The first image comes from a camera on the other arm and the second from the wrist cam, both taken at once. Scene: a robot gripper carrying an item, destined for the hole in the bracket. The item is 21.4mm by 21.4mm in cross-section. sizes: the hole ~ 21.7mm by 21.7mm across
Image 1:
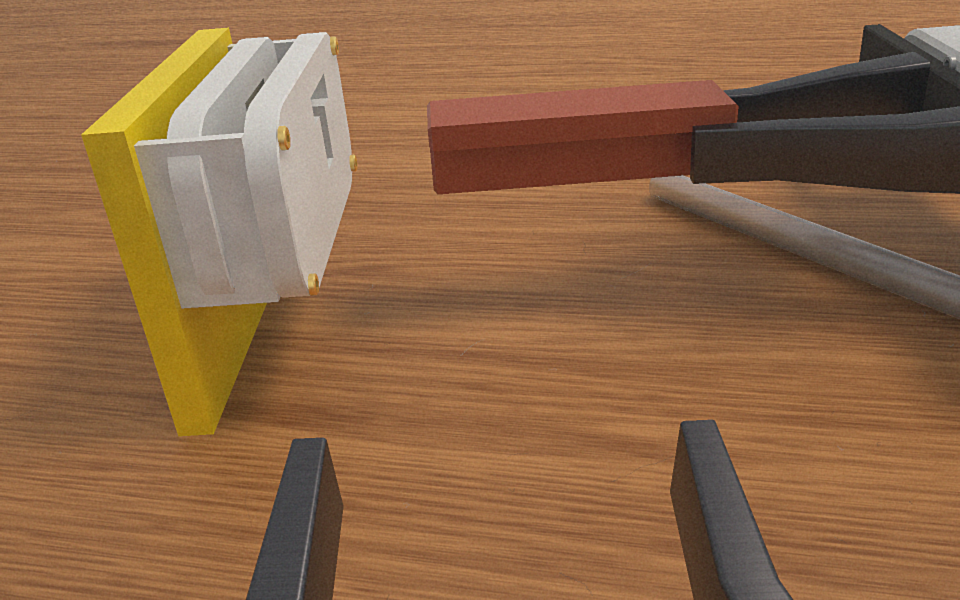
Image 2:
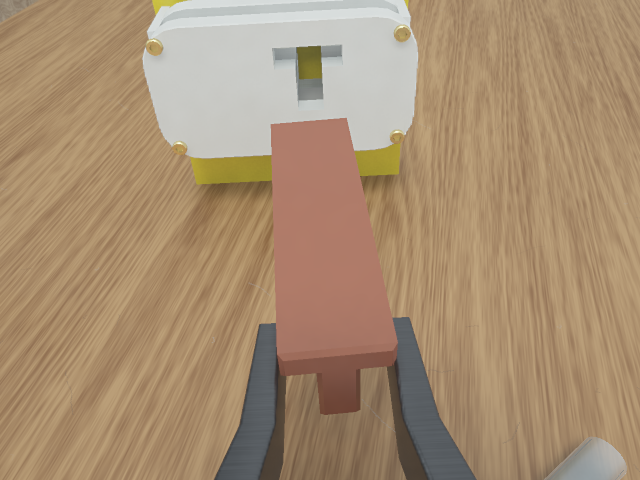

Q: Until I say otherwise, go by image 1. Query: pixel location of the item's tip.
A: (430, 152)

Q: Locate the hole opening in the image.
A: (324, 125)

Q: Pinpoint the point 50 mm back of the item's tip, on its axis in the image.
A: (614, 138)

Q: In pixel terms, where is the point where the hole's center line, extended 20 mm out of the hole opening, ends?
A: (399, 119)

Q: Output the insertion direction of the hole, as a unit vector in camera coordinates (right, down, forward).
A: [-1.00, 0.07, 0.04]

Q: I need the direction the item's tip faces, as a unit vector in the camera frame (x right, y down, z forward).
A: [-1.00, 0.08, -0.02]

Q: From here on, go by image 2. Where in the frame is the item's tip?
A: (310, 151)

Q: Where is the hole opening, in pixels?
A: (309, 79)

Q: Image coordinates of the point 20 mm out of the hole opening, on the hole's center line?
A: (309, 109)

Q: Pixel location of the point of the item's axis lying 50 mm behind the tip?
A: (325, 272)

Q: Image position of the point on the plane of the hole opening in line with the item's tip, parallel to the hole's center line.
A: (310, 106)

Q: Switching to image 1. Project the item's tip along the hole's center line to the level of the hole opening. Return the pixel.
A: (330, 159)

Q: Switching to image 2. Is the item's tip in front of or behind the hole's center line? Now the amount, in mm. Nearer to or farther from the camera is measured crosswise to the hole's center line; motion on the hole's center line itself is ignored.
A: behind, 10 mm

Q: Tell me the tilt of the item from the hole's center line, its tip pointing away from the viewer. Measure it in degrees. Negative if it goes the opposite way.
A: -1

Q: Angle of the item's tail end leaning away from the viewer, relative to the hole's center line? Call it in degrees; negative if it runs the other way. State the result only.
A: 1

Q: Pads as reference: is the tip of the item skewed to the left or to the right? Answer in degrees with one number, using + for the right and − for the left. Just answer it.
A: -4

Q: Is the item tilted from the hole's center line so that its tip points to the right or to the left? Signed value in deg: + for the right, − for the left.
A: -4
